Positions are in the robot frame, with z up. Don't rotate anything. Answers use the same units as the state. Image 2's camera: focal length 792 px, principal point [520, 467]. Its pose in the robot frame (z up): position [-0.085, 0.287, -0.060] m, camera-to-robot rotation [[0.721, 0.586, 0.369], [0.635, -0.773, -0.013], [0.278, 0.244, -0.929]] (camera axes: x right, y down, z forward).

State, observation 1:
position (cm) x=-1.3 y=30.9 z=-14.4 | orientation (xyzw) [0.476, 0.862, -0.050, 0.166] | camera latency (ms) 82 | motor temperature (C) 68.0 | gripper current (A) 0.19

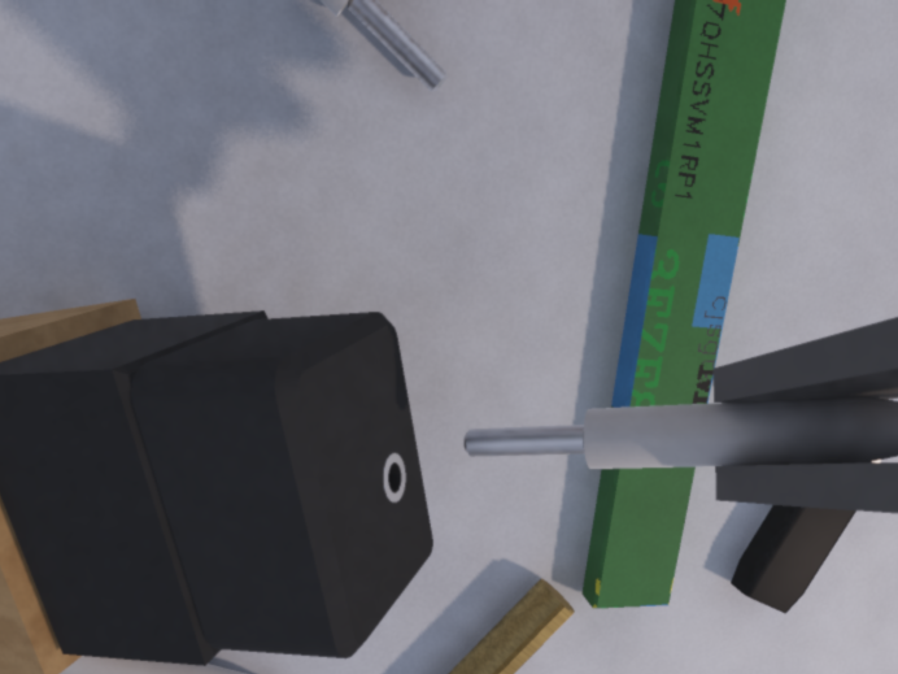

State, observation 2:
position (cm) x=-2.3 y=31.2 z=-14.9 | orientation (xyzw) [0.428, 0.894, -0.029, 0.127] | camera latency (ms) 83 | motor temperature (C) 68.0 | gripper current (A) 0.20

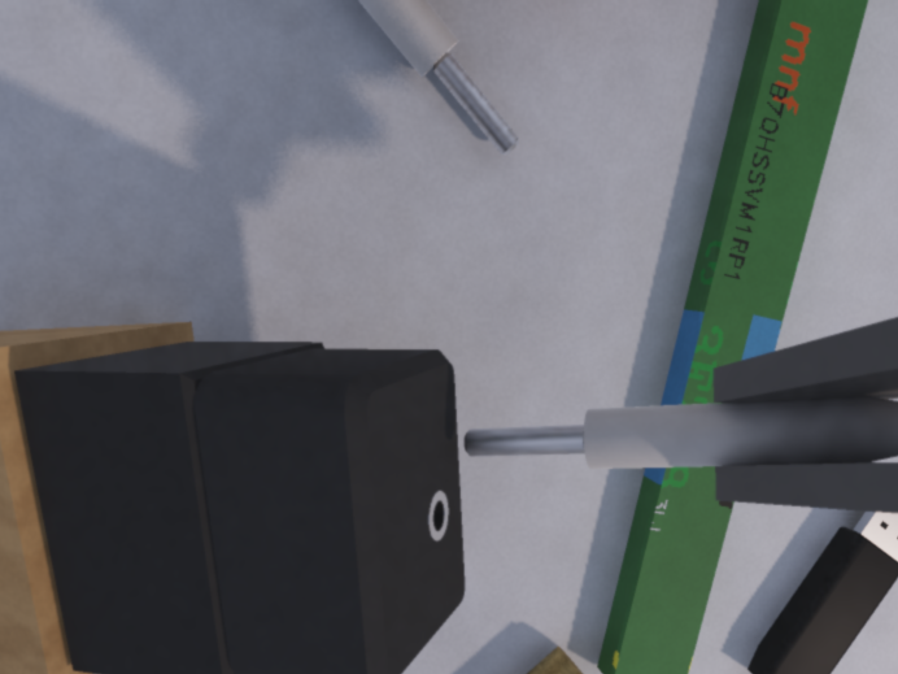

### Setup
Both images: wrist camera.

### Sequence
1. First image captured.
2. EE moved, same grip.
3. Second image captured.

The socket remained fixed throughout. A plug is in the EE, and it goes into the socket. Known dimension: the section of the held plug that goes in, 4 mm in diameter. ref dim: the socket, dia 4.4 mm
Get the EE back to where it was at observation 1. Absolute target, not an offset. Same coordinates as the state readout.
x=-1.3 y=30.9 z=-14.4
